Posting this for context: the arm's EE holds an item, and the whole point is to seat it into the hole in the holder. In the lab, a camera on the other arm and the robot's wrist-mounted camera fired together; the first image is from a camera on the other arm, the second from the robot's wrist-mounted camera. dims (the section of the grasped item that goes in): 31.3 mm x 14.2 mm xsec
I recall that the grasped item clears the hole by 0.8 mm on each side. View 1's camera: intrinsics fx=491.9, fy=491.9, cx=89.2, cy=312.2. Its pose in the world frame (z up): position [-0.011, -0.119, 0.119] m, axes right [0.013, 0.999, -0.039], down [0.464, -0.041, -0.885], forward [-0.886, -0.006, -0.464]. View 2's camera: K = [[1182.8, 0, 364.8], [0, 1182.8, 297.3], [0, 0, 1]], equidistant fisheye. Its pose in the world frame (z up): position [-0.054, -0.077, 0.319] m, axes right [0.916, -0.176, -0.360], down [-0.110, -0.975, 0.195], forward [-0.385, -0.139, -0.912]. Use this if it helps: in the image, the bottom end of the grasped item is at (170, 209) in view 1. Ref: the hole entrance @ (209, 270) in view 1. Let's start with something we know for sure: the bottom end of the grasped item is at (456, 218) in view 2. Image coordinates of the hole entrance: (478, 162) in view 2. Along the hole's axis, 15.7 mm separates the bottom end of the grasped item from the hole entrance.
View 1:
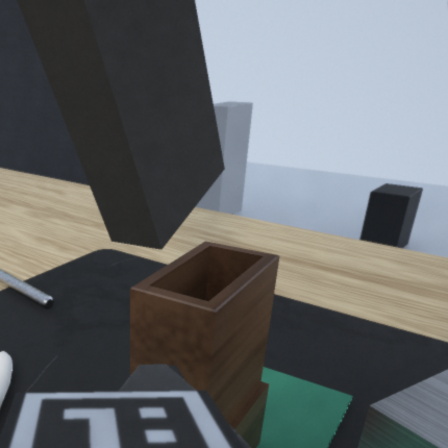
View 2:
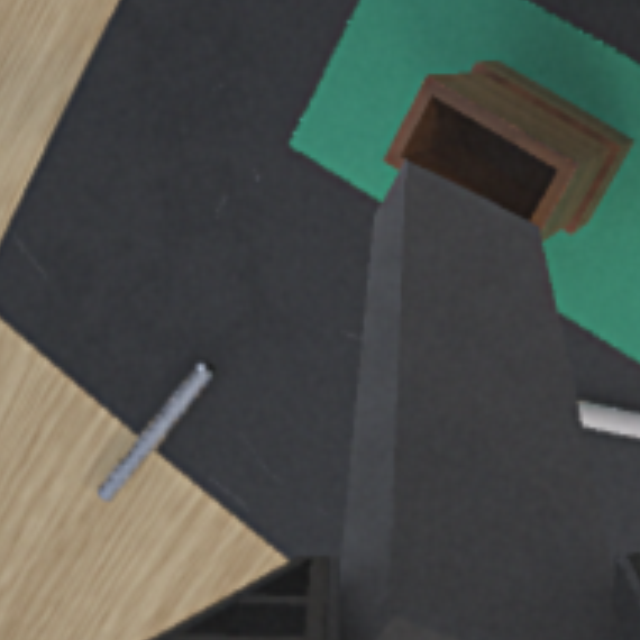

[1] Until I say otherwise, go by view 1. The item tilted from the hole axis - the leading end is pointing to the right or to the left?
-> Right
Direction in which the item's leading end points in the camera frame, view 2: [0.04, -0.44, 0.89]
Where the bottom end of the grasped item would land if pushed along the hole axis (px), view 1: (168, 268)
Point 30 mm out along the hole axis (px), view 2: (436, 175)

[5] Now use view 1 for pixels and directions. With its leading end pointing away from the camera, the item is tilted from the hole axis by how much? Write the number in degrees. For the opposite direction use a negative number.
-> 19

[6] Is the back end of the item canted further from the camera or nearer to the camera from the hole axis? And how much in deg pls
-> 19° nearer
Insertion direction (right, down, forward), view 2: [0.36, -0.19, 0.91]
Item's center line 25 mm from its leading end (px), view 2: (460, 269)
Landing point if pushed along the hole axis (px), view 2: (477, 209)

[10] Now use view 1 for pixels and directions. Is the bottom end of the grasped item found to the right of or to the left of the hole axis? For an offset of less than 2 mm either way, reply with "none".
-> Left

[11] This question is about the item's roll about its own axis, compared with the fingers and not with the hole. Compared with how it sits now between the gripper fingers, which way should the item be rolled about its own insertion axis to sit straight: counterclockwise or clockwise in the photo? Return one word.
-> counterclockwise

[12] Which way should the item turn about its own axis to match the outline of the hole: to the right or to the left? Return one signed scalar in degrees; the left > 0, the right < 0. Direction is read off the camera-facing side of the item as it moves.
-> -2
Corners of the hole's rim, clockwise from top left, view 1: (148, 285), (209, 245), (263, 256), (208, 301)
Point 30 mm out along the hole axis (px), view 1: (219, 147)
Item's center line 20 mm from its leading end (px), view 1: (149, 134)
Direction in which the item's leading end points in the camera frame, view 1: [0.33, 0.68, 0.65]
